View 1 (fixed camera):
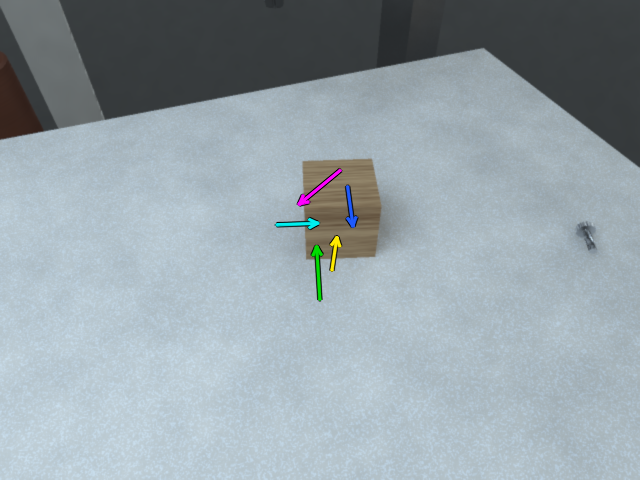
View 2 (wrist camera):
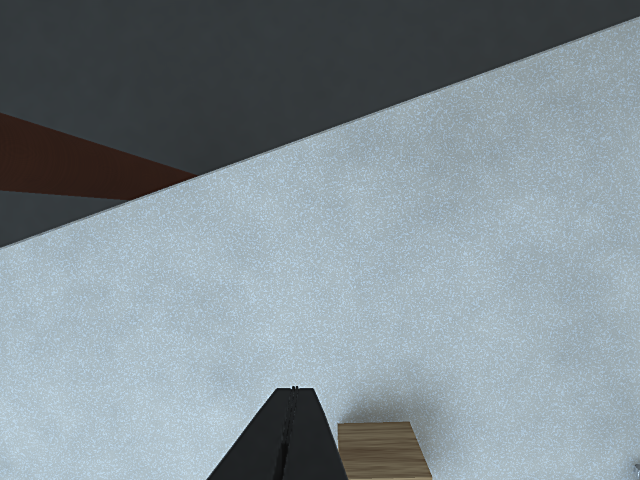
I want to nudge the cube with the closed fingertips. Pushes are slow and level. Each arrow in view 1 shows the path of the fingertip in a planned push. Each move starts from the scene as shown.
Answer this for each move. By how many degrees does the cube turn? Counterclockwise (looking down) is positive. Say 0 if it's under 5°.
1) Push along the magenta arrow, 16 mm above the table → 28
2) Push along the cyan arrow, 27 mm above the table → 10
